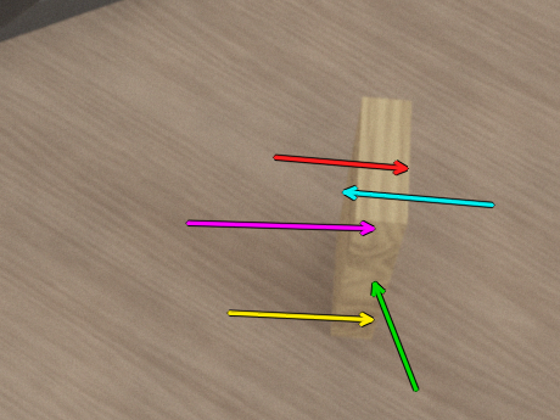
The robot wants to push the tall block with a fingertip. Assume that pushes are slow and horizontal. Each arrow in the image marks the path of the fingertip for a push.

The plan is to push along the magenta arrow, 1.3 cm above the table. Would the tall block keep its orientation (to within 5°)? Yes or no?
No

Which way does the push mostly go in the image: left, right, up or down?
right

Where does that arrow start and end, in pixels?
From [188, 223] to [372, 228]
